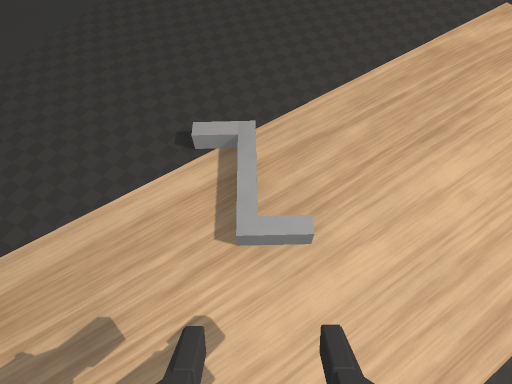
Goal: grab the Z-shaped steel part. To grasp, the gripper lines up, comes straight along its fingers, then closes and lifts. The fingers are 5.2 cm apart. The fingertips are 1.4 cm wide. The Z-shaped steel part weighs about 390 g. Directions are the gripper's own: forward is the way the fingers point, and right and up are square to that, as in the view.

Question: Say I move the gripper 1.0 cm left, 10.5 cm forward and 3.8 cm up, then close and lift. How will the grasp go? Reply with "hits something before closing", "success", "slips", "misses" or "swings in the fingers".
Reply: misses

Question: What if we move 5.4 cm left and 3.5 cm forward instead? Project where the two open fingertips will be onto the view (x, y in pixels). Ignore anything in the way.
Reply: [118, 294] and [210, 293]
